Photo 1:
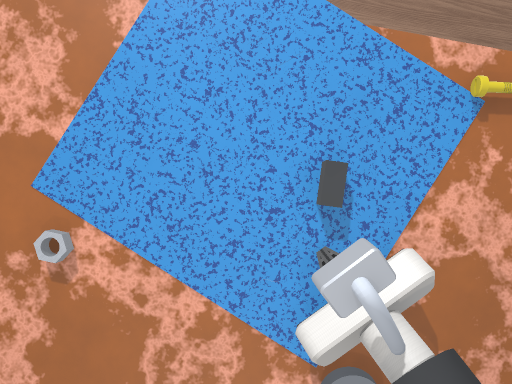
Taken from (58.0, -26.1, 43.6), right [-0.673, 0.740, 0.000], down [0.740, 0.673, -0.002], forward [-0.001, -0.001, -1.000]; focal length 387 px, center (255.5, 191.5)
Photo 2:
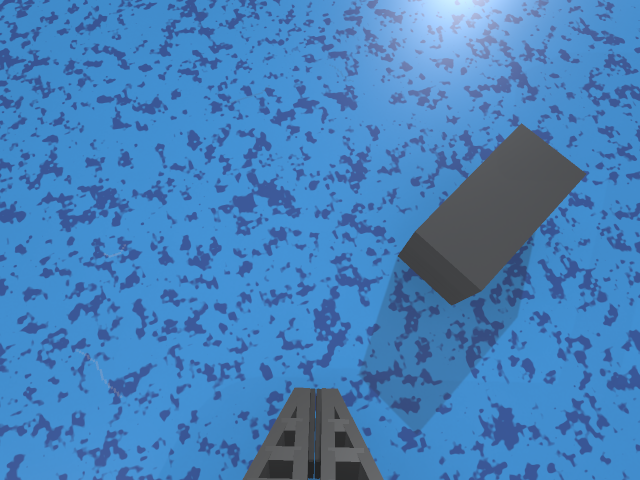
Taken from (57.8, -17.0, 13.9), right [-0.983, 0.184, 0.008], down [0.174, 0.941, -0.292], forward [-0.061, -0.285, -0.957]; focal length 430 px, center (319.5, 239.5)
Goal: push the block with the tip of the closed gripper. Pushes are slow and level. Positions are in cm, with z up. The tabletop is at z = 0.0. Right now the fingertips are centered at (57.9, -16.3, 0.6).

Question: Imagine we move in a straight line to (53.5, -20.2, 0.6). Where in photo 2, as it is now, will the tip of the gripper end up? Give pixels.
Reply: (427, 245)

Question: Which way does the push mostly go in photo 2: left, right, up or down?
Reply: up

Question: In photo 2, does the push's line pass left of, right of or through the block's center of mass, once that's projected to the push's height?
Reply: Left of it

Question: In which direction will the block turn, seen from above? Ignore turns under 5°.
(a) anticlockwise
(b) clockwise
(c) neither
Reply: b
